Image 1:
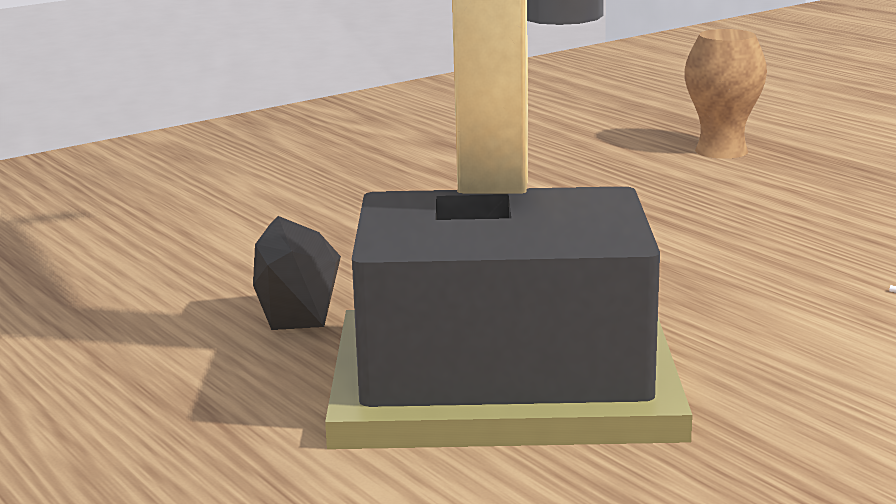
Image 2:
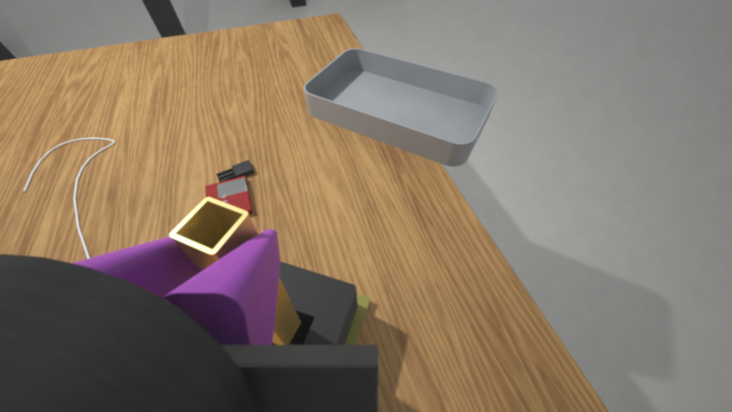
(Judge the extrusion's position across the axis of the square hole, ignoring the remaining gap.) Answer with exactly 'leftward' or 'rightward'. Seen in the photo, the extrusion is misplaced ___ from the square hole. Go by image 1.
rightward

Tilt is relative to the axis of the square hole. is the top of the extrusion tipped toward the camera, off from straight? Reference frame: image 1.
yes

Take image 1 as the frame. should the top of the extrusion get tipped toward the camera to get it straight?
no

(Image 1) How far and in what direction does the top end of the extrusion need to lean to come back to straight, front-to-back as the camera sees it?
3° away from the camera

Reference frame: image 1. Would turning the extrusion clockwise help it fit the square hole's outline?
No.

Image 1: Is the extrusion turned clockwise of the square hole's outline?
Yes.

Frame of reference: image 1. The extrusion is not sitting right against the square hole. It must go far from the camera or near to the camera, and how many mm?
Near to the camera, by 6 mm.

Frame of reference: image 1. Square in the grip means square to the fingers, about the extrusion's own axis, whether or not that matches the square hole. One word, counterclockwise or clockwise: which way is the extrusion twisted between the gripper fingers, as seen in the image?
clockwise

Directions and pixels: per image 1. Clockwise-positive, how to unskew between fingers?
-23°

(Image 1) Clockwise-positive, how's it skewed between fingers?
+23°
